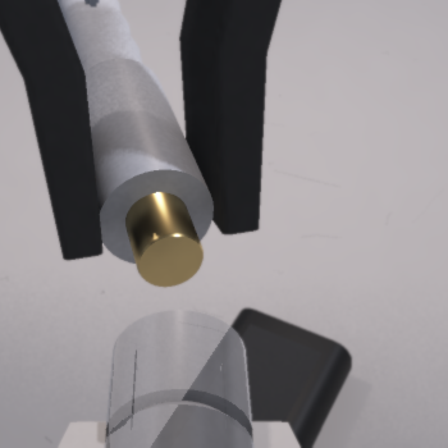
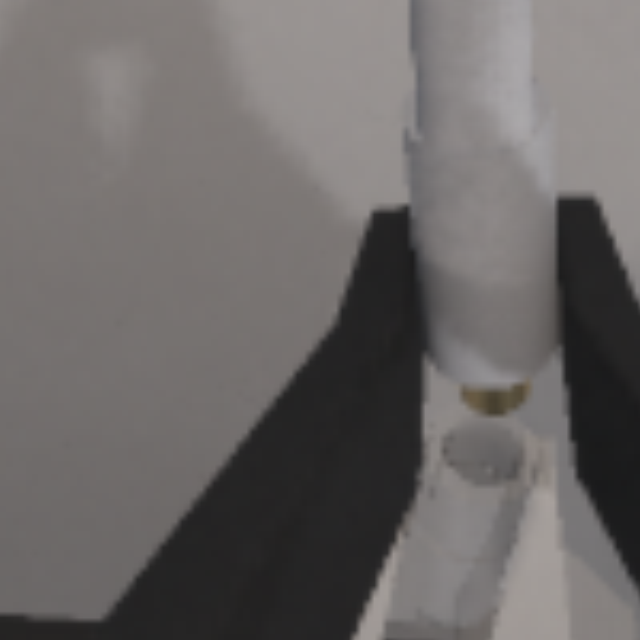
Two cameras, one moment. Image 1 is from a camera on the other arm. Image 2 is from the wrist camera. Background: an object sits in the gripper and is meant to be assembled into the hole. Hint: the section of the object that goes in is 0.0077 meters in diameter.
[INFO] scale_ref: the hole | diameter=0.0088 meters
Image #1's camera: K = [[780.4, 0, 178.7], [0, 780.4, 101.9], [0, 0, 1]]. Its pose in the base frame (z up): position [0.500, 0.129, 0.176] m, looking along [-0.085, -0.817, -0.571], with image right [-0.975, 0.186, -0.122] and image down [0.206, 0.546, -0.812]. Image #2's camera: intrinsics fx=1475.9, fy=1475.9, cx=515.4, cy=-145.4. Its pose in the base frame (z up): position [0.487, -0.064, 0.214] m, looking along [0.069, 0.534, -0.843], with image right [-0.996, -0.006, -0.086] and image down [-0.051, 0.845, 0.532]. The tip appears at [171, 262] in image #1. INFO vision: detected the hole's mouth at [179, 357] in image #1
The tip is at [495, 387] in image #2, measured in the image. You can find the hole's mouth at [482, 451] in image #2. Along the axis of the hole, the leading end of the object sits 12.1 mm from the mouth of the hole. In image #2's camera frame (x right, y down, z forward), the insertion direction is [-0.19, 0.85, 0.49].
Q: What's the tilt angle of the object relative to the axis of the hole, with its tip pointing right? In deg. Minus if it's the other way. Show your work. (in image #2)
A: Tip at [495, 387]
30 mm back along its center line: [480, 169]
If it were straight, that would be at [552, 179]
The difference has a component of 72.3 px left
At about 10.38 px/mm, that's 72.3 / 10.38 = 7.0 mm
Its back end leans asin(7.0 / 30) = 13° that way, so its tip points right
=> 13
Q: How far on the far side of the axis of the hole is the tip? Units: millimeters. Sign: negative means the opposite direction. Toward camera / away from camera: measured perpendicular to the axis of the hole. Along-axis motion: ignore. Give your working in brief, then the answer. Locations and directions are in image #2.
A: Image #2: tip at [495, 387], hole at [482, 451]
Image #1: tip at [171, 262], hole at [179, 357]
Let g be the gap along the axis, d the offset away from image #2's camera, and s the offset to the right in image #2
s ≈ -0.5 mm
In image #2 it looks 6.4 mm out along the axis: 0.63 g + 0.78 d = 6.4
In image #1 it looks 10.1 mm out along the axis: 0.77 g - 0.62 d + 0.16 s = 10.1
Solving: g = 12.0 mm, d = -1.5 mm
=> -1.5
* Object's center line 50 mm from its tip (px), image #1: [104, 64]
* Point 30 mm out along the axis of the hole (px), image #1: [179, 173]
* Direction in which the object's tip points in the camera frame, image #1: [0.23, 0.48, -0.84]
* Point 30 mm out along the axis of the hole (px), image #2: [536, 259]
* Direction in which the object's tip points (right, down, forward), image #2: [0.04, 0.88, 0.48]
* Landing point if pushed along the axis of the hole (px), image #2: [475, 461]
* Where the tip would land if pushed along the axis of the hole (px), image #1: [170, 348]
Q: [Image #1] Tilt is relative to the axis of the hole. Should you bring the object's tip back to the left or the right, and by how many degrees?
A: The left, 13°
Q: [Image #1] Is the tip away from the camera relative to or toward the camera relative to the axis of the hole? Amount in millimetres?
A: Toward, 1.3 mm
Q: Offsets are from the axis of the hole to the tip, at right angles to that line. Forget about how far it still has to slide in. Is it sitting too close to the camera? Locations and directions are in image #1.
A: Yes
